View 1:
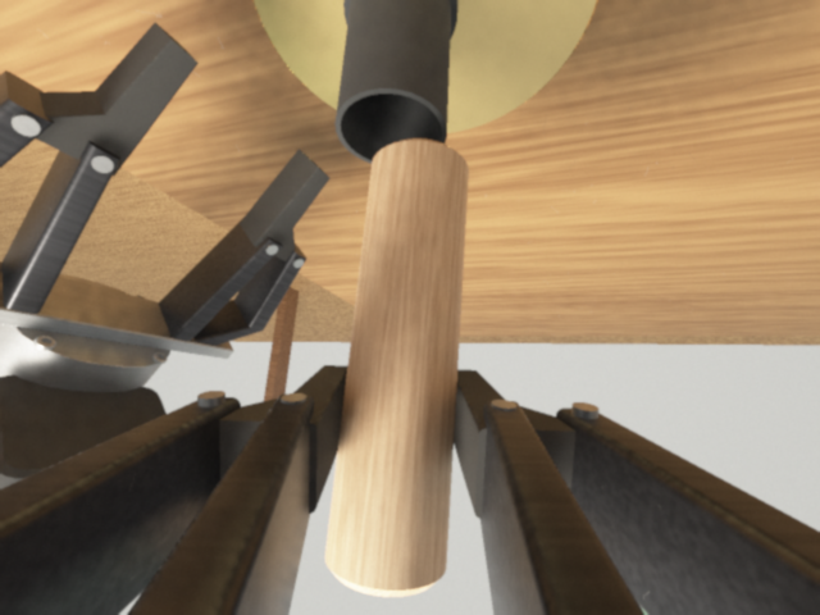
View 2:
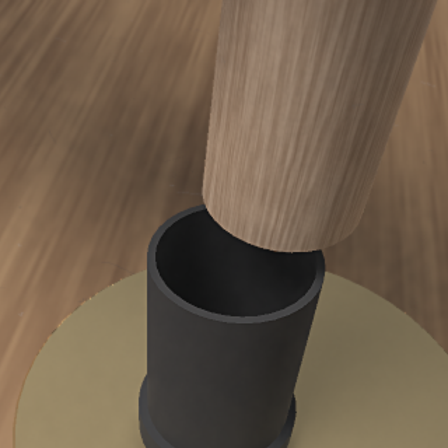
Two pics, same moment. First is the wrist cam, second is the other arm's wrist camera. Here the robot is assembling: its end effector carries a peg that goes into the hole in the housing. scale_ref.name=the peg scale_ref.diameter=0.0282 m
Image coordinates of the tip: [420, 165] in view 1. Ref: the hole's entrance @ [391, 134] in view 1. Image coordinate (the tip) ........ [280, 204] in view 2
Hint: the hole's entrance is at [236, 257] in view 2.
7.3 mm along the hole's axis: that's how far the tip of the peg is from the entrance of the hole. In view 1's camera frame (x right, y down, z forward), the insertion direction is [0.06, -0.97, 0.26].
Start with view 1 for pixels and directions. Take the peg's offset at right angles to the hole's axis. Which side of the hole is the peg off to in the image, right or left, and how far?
Right, 9 mm
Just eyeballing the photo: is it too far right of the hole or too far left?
It's too far right.
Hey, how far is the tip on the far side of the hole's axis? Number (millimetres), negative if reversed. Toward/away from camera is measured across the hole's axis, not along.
3
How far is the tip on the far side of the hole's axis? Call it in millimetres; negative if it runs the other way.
3
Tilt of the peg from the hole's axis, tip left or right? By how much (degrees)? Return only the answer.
right, 1.6°
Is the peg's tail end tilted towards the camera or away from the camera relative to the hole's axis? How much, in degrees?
away, 2.5°
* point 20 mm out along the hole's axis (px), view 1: [386, 195]
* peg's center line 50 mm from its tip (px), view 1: [405, 334]
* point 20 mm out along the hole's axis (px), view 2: [248, 162]
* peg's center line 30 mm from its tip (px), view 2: [316, 41]
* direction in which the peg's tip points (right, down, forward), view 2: [-0.06, 0.60, 0.79]
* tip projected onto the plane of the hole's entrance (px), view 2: [274, 236]
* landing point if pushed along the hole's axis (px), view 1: [421, 144]
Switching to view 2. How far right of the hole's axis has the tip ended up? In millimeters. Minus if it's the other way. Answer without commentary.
6
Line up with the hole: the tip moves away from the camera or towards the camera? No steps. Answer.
towards
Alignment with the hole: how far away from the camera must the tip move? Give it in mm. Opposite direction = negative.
-7
